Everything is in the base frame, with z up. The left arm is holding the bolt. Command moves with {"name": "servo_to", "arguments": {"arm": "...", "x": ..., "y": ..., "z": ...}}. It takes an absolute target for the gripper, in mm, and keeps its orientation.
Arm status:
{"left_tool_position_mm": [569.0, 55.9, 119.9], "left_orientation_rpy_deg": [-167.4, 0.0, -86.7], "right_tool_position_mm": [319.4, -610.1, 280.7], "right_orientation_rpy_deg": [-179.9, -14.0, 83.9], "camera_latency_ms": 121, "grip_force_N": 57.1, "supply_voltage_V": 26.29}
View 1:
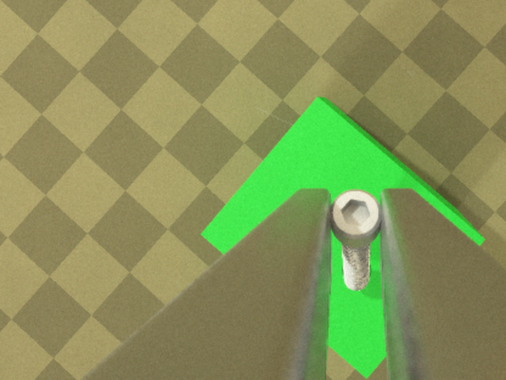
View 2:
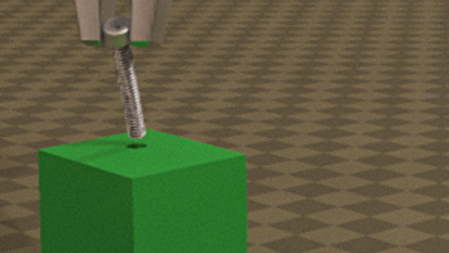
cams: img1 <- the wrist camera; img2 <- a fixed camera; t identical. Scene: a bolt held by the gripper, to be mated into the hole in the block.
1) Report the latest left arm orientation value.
[-167.4, 0.0, -86.7]

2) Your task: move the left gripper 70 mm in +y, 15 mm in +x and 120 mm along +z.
{"name": "servo_to", "arguments": {"arm": "left", "x": 584.0, "y": 125.9, "z": 239.9}}
